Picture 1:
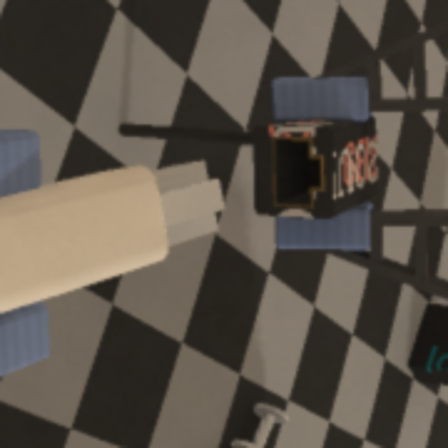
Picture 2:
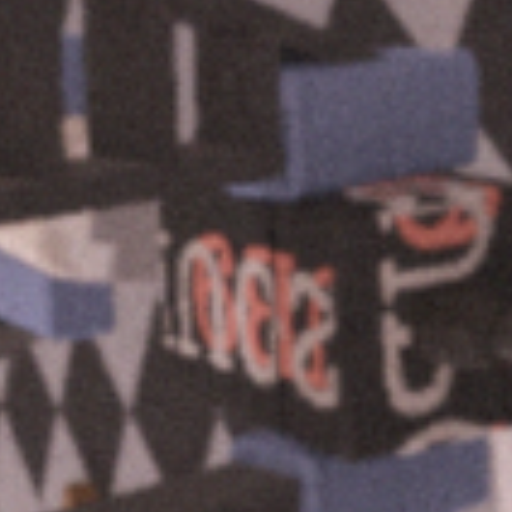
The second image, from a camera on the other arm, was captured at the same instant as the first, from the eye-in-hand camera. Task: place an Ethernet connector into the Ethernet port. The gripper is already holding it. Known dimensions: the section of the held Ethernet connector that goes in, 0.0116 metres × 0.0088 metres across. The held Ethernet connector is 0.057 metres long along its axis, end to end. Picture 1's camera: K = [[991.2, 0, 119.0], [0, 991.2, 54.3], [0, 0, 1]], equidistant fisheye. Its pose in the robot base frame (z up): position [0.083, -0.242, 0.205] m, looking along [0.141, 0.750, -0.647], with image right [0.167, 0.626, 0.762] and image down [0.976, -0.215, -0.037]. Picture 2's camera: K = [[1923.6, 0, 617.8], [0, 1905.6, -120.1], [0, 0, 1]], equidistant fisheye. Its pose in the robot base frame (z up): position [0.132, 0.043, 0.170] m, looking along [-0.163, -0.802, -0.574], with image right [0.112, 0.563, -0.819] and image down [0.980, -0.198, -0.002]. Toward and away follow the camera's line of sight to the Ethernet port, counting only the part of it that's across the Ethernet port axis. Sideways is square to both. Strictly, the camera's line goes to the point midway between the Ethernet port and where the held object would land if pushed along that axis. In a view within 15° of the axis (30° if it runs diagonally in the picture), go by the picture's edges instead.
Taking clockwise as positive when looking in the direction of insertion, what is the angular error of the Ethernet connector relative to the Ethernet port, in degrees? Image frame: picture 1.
-10.8°
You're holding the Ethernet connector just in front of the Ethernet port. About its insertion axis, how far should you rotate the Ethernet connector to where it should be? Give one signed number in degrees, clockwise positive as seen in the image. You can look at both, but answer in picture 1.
+10.8°
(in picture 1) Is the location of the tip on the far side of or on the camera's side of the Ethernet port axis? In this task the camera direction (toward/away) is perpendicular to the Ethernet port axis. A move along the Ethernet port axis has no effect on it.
far side
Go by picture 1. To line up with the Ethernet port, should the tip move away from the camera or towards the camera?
towards
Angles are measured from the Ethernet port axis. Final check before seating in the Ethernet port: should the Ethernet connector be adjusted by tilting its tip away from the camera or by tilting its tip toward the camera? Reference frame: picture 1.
It should be adjusted by tilting its tip 10.3° away from the camera.
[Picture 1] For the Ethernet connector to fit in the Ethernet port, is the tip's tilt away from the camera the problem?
No
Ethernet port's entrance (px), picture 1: (292, 172)
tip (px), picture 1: (197, 197)
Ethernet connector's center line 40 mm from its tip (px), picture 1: (8, 249)
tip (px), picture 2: (150, 222)
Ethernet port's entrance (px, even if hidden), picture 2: (259, 269)
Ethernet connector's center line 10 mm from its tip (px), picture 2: (120, 211)
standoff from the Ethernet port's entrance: 27.4 mm
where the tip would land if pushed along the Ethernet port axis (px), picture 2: (312, 268)
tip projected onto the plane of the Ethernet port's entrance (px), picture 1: (270, 174)
